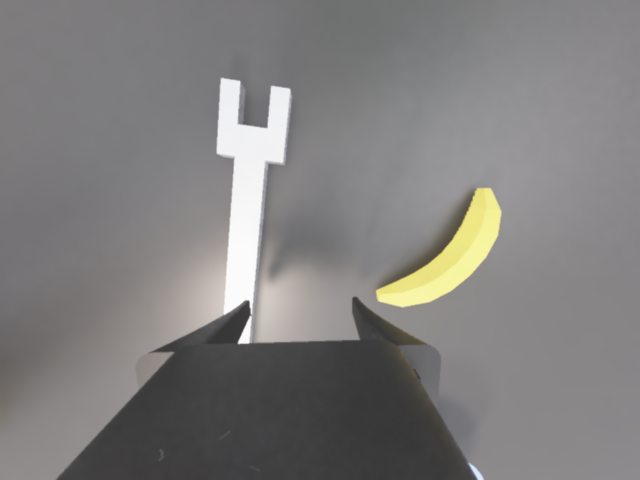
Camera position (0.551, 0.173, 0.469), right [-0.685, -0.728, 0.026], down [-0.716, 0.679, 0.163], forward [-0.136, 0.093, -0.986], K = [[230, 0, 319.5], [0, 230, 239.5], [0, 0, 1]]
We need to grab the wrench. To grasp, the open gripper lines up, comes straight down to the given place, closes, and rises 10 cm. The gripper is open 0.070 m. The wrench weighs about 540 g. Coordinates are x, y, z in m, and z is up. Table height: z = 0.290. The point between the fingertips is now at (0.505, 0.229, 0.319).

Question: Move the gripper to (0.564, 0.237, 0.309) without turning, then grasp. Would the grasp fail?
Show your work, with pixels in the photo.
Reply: Open fingertips: (184, 252) and (284, 250)
Their height above the table: 0.019 m
Way in: clear.
Between the pads: nothing. They close 0.007 m short of it.
Answer: Yes
